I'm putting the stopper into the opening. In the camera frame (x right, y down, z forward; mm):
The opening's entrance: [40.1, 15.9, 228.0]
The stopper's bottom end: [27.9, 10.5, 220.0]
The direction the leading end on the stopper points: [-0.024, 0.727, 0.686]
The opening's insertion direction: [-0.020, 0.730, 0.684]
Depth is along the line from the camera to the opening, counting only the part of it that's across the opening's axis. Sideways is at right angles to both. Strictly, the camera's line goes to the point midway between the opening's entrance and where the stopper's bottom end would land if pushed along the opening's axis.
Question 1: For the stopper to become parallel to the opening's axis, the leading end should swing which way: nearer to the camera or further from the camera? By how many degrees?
0°

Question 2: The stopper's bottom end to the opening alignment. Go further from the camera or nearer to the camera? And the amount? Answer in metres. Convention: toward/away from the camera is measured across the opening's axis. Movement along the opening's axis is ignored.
0.0049 m further

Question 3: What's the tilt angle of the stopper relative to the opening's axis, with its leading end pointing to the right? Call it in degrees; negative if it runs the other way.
0

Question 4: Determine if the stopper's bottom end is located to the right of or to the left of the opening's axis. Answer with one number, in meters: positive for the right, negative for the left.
-0.0115
